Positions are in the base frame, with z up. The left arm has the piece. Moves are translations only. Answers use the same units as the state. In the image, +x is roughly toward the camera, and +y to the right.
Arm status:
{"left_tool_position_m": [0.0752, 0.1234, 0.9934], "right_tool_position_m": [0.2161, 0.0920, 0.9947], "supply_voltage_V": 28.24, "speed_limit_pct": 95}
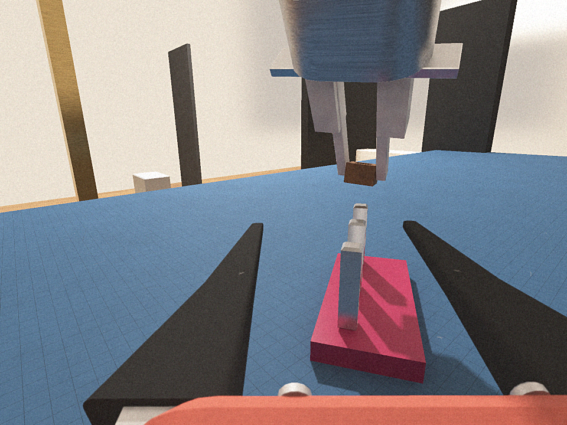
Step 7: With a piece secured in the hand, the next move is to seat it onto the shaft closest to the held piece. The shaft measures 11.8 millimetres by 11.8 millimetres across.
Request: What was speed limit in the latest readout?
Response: 95%
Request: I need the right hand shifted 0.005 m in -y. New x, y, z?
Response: [0.2161, 0.0870, 0.9947]
